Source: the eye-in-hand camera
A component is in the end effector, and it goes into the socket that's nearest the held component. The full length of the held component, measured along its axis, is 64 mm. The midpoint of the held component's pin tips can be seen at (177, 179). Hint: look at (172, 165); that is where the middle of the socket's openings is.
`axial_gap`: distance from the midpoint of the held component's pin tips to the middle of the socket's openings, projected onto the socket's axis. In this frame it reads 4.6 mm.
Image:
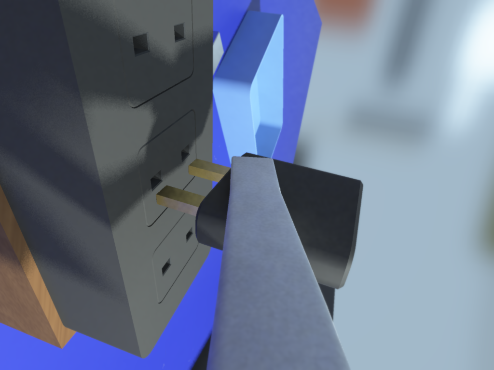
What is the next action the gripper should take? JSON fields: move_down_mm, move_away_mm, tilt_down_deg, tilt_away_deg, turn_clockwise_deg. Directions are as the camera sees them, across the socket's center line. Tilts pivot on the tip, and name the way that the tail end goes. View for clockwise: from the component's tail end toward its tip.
{"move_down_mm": -4.6, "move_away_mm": 2.7, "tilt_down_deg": -2, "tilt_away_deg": 1, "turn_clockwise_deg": -2}
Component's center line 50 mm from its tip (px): (309, 216)
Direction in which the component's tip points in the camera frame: [-0.93, -0.26, 0.25]
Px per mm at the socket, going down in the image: 2.6
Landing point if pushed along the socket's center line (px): (166, 176)
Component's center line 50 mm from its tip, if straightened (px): (310, 212)
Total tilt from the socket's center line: 2°
